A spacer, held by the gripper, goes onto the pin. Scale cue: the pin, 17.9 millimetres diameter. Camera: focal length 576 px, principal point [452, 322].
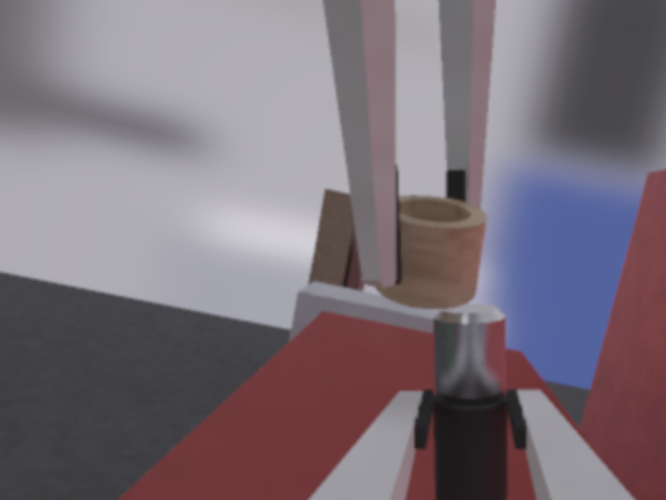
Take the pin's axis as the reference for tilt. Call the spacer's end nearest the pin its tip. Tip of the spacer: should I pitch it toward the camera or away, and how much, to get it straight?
Toward, 16°

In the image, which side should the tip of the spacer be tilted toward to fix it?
Right

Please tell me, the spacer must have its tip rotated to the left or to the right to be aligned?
To the right.

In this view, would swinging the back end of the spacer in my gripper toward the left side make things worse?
No

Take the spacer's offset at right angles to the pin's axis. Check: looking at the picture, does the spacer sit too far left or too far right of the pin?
Too far left
